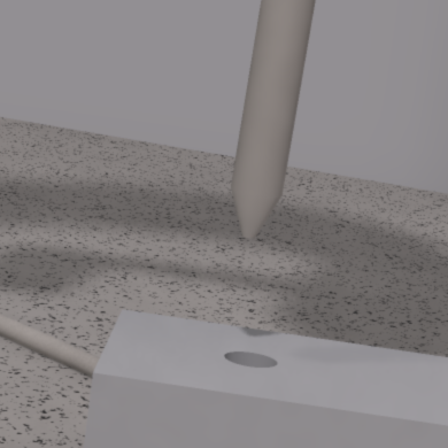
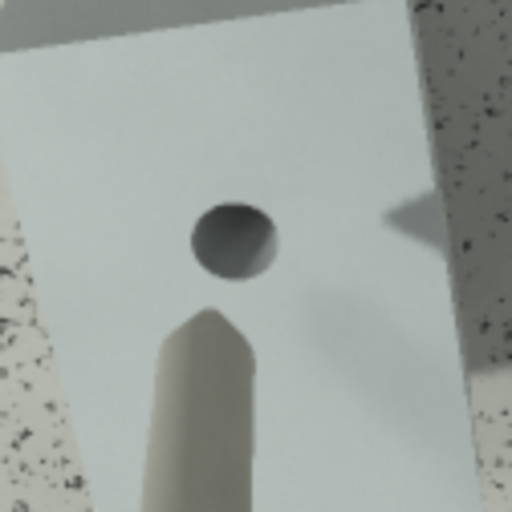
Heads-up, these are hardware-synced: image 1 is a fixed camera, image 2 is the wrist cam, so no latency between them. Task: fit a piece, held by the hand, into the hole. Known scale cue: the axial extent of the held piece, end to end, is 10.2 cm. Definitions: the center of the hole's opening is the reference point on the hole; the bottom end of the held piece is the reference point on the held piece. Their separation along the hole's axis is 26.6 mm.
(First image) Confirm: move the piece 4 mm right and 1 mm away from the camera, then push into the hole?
Yes. It's already straight, so go ahead.
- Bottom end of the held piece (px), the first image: x=248, y=236
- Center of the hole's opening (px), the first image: x=250, y=359
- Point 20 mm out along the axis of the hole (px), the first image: x=264, y=269
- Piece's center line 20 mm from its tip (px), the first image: x=264, y=143
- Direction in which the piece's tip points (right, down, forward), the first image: [-0.15, 0.96, 0.24]
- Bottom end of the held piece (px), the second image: x=209, y=317
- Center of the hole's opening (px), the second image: x=235, y=242
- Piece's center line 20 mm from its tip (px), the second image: x=202, y=414
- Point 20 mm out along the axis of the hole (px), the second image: x=226, y=318
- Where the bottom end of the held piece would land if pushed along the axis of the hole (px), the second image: x=223, y=214
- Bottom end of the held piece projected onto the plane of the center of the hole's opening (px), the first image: x=231, y=357
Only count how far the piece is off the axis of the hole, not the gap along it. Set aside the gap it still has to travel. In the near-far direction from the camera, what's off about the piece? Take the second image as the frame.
It's too near the camera.
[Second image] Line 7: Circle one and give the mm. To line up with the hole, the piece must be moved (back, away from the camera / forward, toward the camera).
Back, away from the camera, 4 mm
